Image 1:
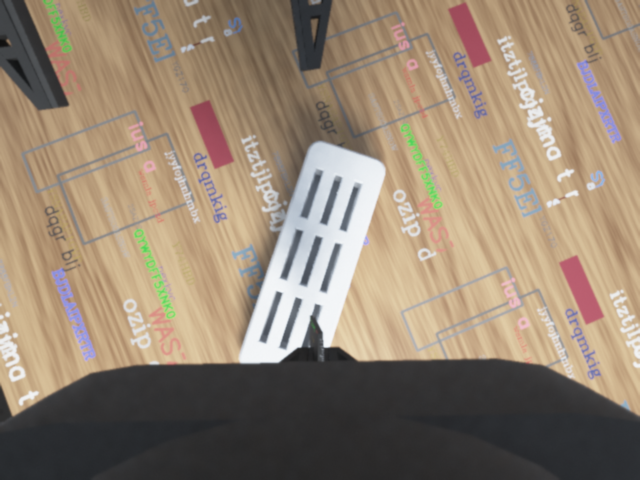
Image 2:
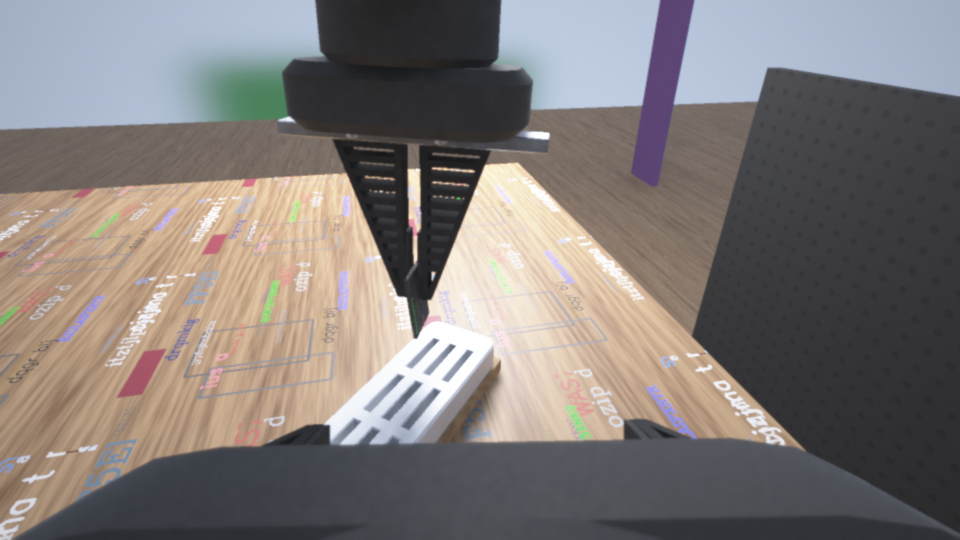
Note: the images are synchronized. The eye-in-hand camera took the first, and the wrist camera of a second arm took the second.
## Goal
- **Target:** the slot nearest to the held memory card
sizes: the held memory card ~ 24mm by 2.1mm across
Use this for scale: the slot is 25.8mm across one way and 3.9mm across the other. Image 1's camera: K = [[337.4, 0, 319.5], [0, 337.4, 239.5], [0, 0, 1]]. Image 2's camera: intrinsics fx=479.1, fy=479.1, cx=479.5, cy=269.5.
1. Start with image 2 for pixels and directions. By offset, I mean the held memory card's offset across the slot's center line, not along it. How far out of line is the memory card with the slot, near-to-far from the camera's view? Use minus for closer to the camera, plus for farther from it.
+2.4 mm

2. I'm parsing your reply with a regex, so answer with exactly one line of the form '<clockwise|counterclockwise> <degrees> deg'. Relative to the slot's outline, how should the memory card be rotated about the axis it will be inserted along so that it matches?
clockwise 19 deg

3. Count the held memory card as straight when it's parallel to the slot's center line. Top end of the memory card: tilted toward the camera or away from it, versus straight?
Away

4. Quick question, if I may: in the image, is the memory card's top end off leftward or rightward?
It is off 5° leftward.

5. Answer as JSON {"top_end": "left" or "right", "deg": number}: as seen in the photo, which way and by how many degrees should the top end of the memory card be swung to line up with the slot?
{"top_end": "right", "deg": 5}
